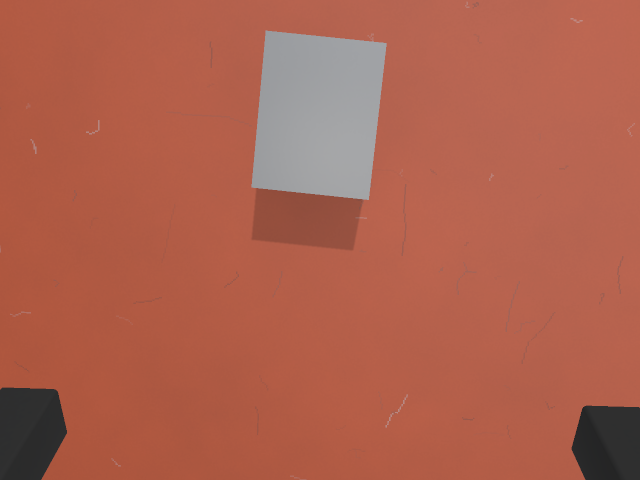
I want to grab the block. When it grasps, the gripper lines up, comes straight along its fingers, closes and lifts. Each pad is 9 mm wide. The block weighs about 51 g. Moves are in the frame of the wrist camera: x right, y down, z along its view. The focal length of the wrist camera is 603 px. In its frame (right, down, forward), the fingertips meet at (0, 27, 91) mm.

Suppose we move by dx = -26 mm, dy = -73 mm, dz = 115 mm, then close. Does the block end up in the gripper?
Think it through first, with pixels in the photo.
Open fingertips: (128, 104) and (355, 109)
Their height above the table: 11 mm
Way in: a finger hits the block at (375, 142).
Answer: No
